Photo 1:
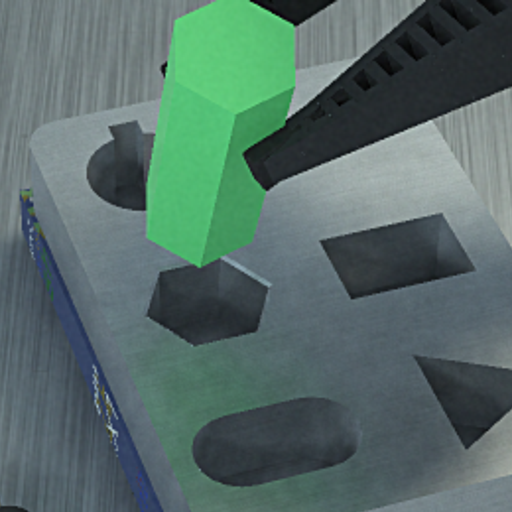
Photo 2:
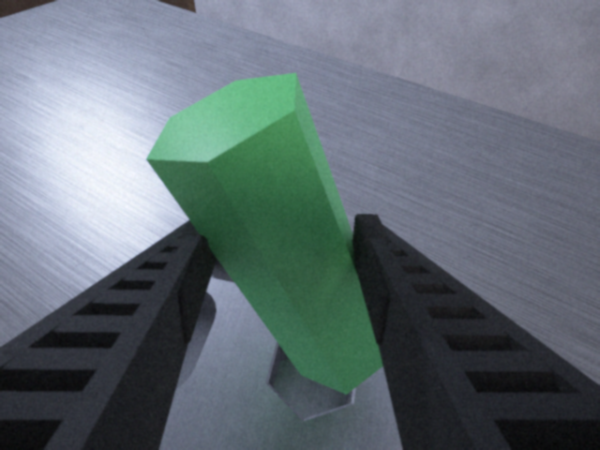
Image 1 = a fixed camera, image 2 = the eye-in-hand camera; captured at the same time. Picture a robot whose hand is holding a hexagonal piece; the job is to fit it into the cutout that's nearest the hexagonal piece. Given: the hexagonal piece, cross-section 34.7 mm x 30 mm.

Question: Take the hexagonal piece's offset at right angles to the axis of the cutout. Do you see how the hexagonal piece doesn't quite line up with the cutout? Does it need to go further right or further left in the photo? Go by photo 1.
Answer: It needs to go further right.
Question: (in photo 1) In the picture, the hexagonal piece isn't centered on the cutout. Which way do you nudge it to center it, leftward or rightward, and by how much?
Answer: Rightward, 2.6 mm
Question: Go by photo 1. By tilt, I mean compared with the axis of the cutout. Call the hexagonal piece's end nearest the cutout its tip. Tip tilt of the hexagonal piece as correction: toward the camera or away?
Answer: As correction, the tip should be tilted 22° toward the camera.
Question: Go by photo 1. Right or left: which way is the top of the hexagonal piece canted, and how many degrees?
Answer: Right, 6 degrees
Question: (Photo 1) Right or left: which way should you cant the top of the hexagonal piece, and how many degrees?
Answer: Left, 6 degrees
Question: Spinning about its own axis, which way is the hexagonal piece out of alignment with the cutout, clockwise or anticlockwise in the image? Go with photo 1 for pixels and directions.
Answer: It's out anticlockwise.
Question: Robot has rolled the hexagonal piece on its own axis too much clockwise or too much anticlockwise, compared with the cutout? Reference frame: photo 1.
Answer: anticlockwise
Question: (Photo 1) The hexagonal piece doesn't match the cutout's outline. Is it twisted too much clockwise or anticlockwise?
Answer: anticlockwise
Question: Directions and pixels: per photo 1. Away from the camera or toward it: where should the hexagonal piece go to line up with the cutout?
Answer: Toward it
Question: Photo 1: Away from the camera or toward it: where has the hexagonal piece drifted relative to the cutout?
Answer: Away from it
